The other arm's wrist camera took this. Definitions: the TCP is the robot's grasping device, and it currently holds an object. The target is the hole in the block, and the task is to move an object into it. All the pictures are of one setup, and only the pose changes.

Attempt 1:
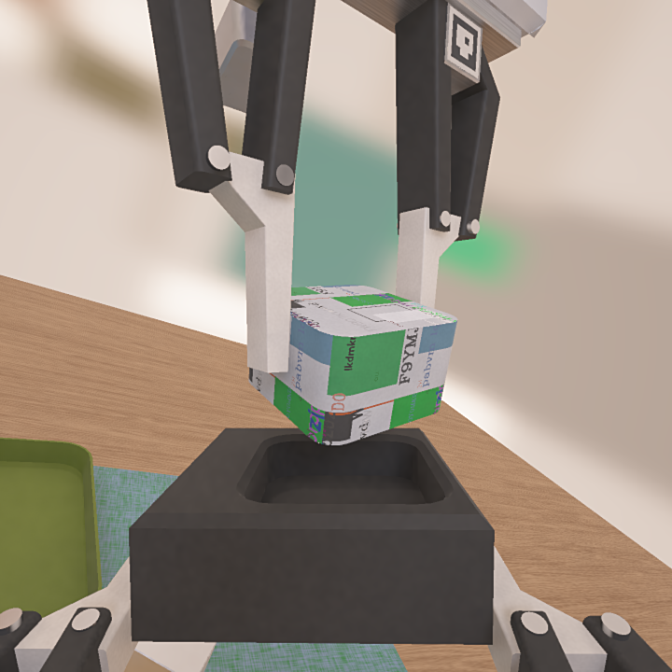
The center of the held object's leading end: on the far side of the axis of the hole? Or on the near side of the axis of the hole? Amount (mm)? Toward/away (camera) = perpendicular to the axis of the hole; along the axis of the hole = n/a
Far side, 6 mm
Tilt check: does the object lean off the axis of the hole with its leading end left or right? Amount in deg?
Left, 6 deg
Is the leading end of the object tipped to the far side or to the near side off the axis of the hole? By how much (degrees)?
Far side, 15 deg
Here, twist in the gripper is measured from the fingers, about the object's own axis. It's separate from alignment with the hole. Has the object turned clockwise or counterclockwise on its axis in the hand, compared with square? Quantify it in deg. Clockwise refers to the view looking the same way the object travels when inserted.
Counterclockwise, 1 deg
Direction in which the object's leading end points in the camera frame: [-0.10, 0.95, 0.31]

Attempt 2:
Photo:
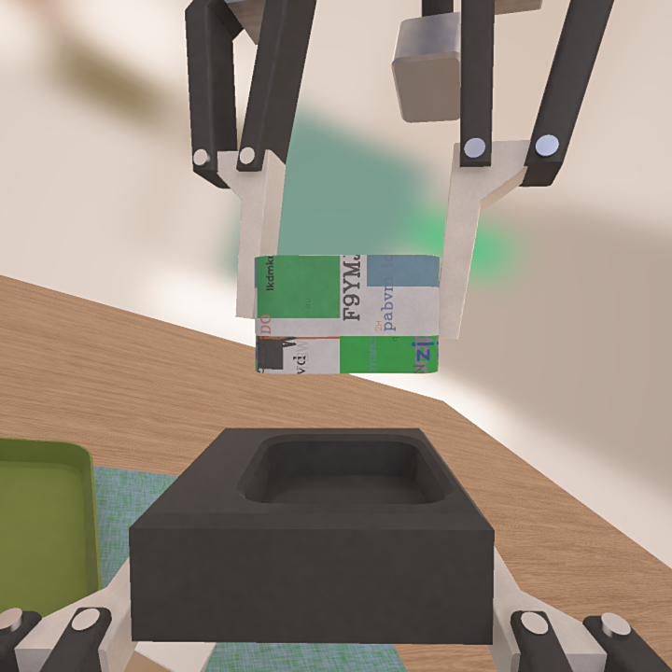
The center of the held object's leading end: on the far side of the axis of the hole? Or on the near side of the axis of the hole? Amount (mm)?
0 mm
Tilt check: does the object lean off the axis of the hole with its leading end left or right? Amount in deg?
0 deg
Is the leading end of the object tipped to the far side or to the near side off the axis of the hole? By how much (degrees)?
0 deg
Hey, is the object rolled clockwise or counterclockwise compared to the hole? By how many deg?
0 deg
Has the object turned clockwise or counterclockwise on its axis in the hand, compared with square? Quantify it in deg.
Counterclockwise, 17 deg
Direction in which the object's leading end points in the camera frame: [0.00, 1.00, 0.05]

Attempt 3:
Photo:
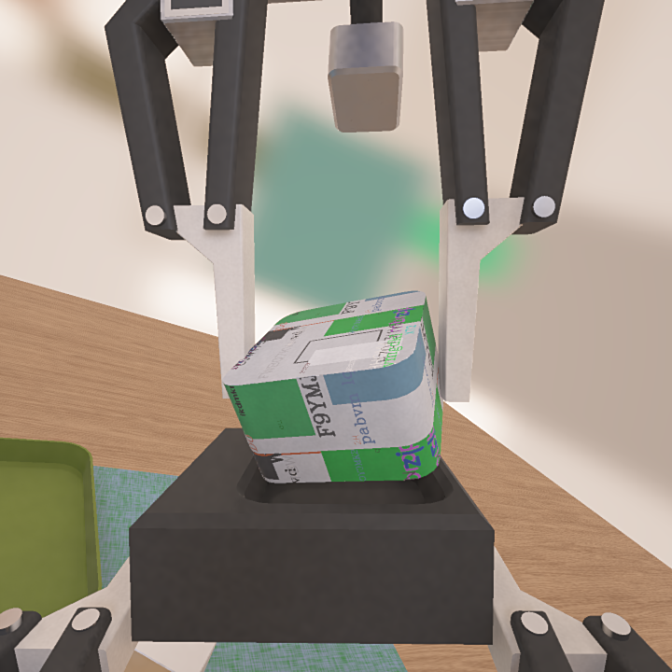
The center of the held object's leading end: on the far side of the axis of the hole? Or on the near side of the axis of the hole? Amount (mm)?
Near side, 5 mm
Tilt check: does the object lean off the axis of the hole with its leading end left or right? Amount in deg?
Right, 15 deg
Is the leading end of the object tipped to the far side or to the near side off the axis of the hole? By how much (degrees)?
Far side, 19 deg
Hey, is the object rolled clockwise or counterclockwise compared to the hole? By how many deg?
Clockwise, 18 deg
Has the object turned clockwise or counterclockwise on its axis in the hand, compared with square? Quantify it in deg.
Clockwise, 11 deg
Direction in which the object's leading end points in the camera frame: [0.27, 0.90, 0.34]

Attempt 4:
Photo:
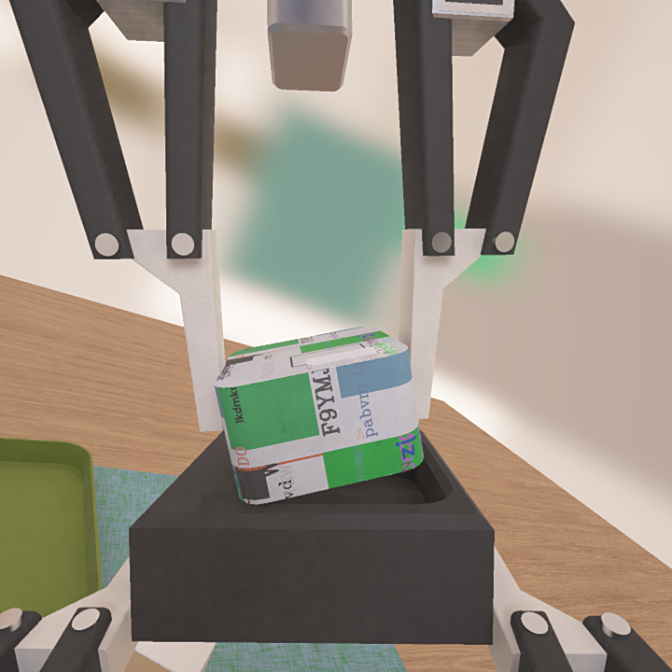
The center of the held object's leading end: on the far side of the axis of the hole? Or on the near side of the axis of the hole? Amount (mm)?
Near side, 4 mm
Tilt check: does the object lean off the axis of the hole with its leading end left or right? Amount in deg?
Right, 9 deg
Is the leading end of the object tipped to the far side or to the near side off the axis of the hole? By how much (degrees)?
Far side, 7 deg
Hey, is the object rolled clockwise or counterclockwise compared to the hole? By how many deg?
Counterclockwise, 8 deg
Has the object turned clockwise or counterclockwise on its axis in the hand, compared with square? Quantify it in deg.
Counterclockwise, 1 deg
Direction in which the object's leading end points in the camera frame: [0.17, 0.97, 0.17]

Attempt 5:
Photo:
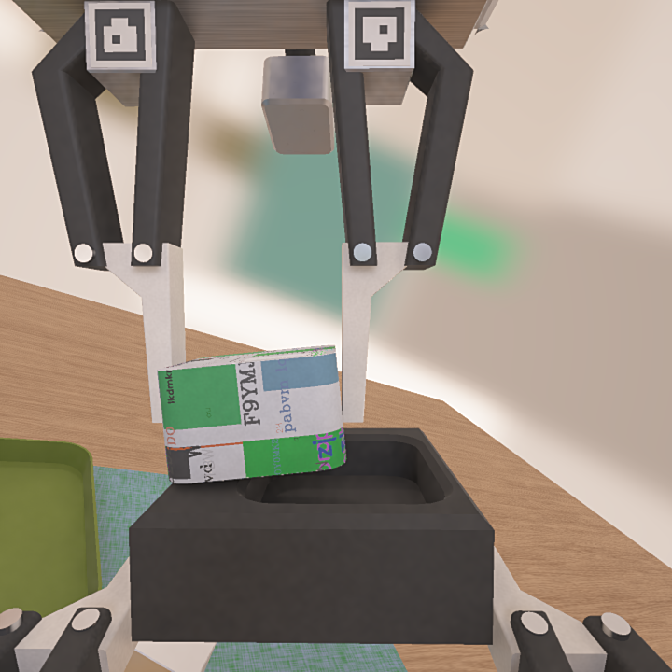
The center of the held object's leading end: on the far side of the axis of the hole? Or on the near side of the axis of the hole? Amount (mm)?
Far side, 3 mm
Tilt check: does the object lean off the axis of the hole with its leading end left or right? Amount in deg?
Right, 5 deg
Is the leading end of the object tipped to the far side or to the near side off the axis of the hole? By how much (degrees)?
Near side, 2 deg
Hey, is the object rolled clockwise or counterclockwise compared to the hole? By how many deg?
Counterclockwise, 1 deg
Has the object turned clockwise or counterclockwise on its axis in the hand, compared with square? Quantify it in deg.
0 deg
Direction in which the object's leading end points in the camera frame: [0.10, 1.00, 0.02]

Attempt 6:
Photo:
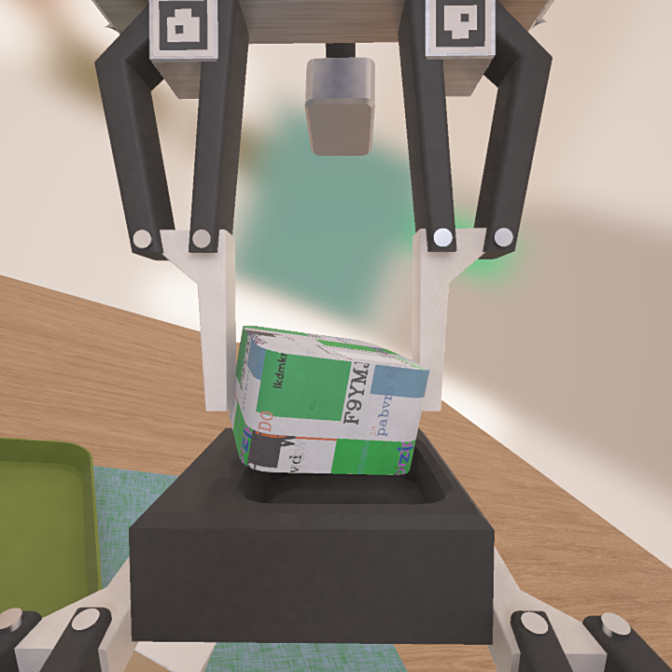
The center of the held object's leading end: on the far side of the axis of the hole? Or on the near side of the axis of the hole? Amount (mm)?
Far side, 1 mm
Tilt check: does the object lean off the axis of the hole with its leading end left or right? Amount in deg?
Left, 10 deg
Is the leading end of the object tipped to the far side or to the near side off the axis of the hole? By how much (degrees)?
Far side, 3 deg
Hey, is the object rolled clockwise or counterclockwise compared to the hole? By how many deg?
Counterclockwise, 19 deg
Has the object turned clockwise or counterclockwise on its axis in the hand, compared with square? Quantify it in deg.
Counterclockwise, 19 deg
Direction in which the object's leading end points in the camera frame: [-0.18, 0.98, 0.10]

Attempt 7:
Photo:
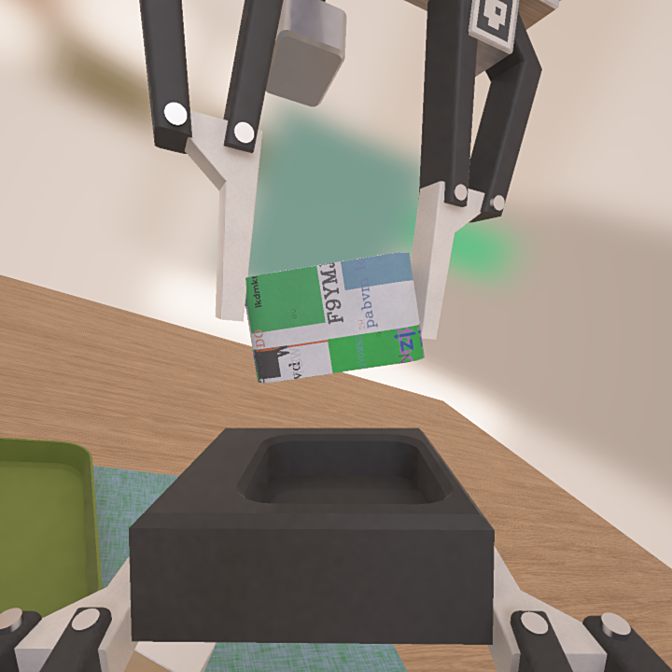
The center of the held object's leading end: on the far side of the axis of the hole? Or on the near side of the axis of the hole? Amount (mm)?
Far side, 8 mm
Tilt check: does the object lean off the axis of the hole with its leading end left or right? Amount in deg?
Right, 9 deg
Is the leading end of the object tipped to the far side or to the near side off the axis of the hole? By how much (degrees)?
0 deg
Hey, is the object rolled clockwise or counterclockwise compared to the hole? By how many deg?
Clockwise, 2 deg
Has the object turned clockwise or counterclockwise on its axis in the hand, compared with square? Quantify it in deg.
Clockwise, 27 deg
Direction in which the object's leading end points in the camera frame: [0.15, 0.99, 0.04]

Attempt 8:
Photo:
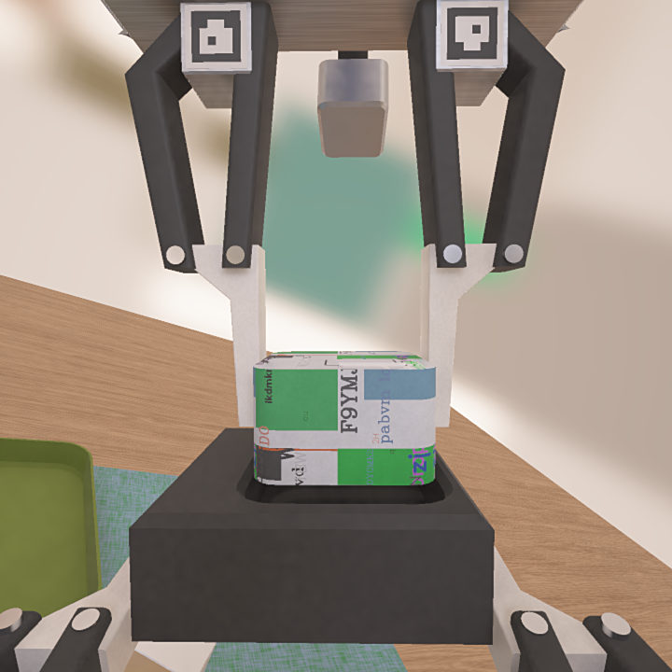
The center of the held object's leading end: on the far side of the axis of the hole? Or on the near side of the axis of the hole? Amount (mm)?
0 mm
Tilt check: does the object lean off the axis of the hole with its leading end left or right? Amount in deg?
0 deg
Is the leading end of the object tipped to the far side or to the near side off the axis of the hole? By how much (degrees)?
0 deg
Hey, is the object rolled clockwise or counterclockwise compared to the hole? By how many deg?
0 deg
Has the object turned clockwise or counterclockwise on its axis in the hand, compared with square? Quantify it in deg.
0 deg
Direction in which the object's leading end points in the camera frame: [0.00, 1.00, 0.05]
